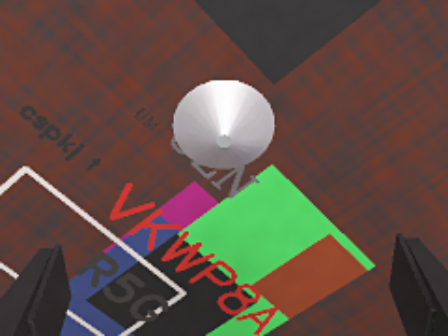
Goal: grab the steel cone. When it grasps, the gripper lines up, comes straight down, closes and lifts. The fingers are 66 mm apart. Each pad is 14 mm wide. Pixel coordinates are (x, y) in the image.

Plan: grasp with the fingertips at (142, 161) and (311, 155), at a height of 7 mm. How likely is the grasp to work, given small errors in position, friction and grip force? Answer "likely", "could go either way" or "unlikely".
unlikely
